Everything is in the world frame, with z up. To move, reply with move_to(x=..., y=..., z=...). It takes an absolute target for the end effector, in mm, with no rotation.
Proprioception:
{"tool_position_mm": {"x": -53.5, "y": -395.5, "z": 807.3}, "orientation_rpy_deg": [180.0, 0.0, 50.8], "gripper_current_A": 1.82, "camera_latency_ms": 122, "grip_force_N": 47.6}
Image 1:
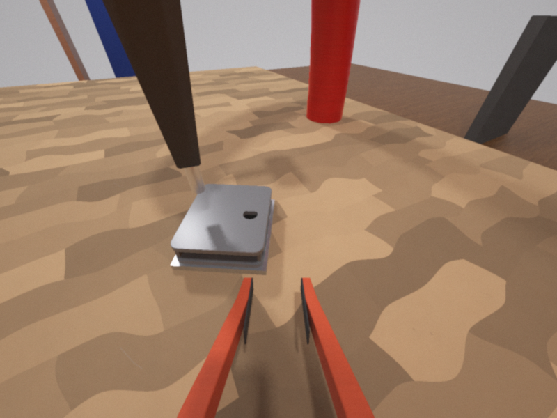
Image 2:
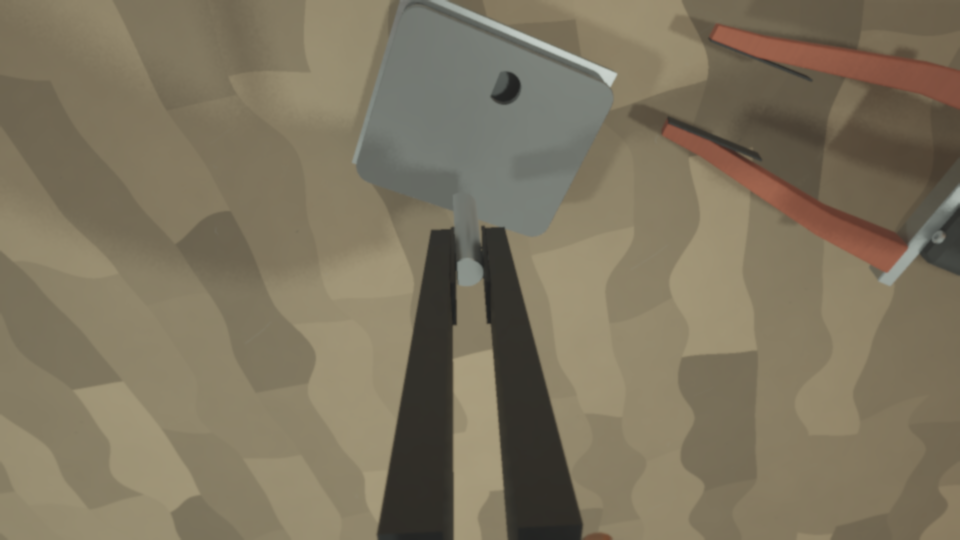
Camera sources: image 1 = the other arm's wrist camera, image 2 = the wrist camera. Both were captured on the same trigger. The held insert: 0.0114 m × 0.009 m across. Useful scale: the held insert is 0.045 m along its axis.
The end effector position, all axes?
{"x": -53.5, "y": -395.5, "z": 807.3}
